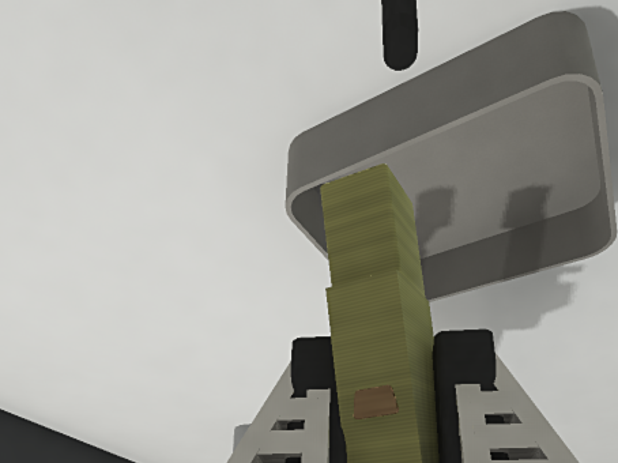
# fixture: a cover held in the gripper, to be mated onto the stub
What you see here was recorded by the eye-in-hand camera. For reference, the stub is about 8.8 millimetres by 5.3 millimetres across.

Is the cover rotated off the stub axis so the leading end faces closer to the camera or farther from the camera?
closer

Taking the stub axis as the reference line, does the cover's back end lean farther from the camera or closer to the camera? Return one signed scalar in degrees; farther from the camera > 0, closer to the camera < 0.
15

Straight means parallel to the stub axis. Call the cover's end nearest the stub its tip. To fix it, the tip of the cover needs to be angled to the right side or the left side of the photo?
It needs to be angled to the right side.

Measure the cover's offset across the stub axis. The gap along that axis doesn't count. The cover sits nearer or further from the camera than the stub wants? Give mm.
Further, 7 mm.

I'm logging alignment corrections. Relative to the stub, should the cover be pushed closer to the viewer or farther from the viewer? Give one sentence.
It should be pushed closer to the viewer.

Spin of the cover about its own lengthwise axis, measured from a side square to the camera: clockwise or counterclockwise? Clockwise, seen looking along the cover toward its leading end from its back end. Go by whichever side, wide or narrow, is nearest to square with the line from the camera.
counterclockwise

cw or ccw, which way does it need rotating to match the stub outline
cw

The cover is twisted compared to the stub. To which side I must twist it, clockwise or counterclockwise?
Clockwise

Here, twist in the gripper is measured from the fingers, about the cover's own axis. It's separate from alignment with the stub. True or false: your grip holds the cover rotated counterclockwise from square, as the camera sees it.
True

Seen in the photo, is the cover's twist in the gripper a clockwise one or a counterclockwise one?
It's a counterclockwise twist.

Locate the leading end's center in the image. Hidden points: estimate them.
[368, 194]

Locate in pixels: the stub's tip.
[400, 48]

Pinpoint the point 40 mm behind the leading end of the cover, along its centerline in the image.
[401, 456]

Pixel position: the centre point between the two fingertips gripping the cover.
[390, 347]

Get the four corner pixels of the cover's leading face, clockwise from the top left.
[318, 184], [385, 160], [413, 203], [354, 221]

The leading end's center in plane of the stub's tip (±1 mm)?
no

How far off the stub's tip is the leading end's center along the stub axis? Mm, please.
21 mm

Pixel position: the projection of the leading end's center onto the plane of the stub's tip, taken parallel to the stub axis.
[366, 96]

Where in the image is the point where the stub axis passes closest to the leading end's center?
[405, 151]
